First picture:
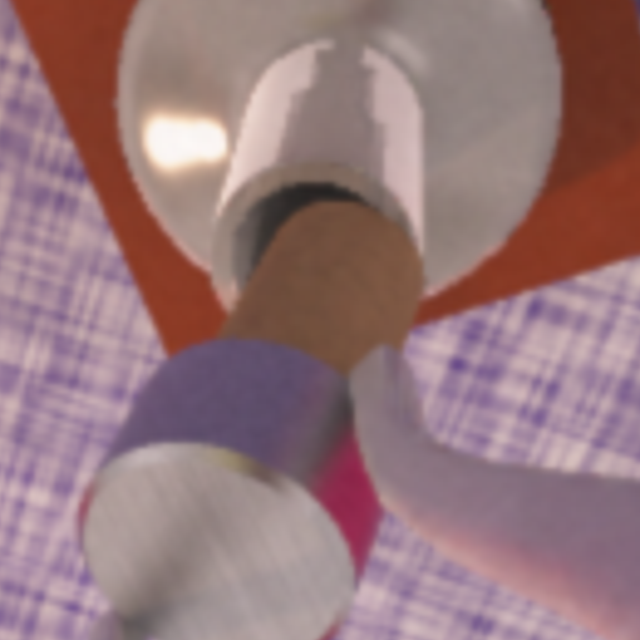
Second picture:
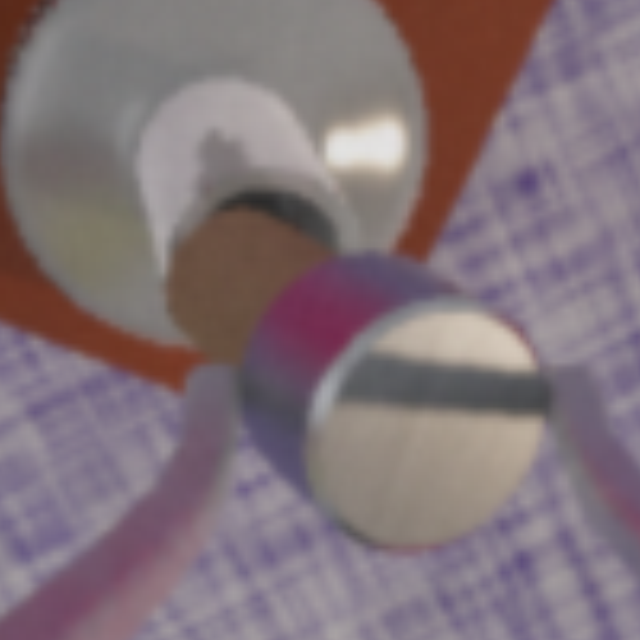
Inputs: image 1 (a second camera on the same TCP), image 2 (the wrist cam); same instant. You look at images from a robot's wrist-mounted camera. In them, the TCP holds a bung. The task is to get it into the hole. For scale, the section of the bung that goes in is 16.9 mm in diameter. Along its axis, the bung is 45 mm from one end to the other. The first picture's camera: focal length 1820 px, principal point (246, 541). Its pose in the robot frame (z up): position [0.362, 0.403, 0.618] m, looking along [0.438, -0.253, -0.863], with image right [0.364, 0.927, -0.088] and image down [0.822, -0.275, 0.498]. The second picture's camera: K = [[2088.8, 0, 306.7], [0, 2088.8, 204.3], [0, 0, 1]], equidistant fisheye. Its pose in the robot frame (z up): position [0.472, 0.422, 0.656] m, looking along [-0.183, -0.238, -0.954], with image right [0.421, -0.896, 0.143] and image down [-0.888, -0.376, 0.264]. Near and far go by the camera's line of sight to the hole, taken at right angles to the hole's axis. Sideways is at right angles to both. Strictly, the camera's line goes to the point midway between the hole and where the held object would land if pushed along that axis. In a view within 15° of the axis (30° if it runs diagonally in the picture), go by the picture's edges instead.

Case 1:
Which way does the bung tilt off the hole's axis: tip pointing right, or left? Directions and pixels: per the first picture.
right
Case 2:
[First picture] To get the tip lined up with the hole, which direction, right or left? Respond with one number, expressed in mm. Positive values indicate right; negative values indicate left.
-4
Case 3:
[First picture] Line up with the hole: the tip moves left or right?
left
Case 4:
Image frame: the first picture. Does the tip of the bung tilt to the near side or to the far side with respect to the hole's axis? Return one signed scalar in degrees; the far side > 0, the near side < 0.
-12
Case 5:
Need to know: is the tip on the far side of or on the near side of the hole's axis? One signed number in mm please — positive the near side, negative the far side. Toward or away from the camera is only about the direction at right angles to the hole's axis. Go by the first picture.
3
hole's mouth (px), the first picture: (313, 261)
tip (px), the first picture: (347, 270)
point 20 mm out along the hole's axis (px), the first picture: (301, 339)
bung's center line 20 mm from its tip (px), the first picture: (293, 387)
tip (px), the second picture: (233, 280)
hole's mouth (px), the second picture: (265, 263)
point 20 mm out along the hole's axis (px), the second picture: (290, 322)
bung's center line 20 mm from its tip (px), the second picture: (313, 340)
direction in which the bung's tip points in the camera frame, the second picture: [-0.41, -0.26, 0.87]
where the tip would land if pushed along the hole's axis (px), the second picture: (225, 256)
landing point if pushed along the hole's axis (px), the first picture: (350, 239)
